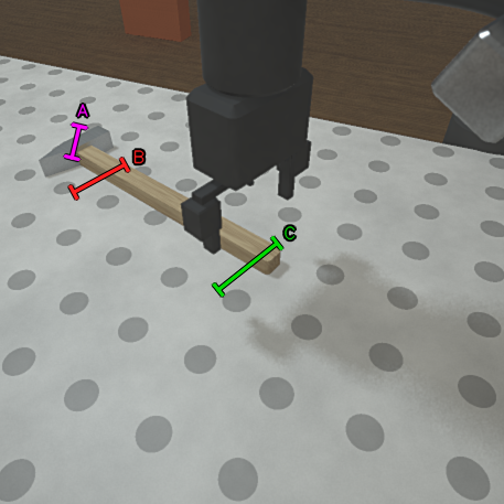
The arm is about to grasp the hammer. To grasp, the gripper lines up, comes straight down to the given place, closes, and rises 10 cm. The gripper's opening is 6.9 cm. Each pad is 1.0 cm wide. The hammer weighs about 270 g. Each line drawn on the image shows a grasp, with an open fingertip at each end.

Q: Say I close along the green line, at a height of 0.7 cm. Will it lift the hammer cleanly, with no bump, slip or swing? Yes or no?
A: No
